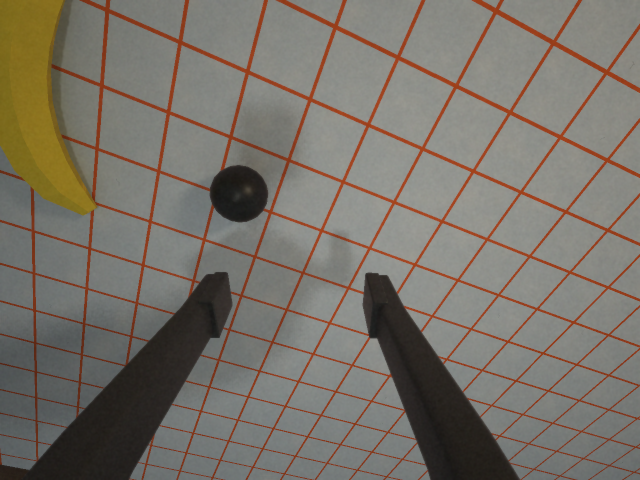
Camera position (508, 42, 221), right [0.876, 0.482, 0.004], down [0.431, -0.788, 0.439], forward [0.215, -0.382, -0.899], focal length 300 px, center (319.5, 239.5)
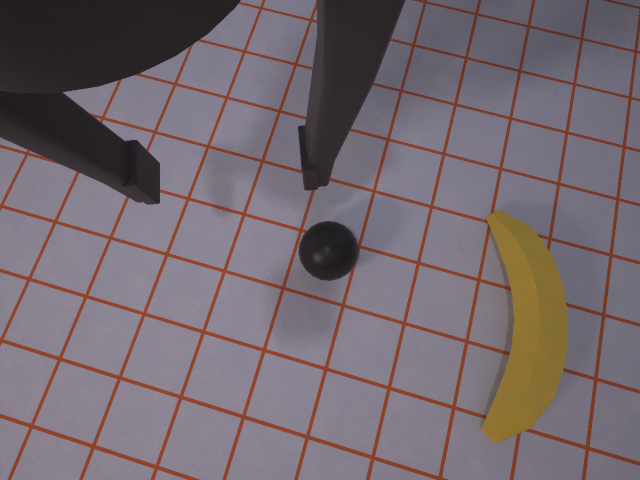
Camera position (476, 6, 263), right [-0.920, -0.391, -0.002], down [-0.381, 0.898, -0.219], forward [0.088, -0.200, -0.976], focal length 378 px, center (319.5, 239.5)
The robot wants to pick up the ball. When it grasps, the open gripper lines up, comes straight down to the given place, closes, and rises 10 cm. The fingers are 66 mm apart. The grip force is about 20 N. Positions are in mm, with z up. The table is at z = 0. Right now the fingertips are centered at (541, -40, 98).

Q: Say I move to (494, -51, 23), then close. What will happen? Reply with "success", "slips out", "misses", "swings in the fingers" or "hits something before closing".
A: success

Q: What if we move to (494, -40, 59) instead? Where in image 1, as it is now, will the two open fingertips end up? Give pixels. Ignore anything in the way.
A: (173, 217) and (286, 218)

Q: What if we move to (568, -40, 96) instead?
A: (280, 307) and (407, 308)
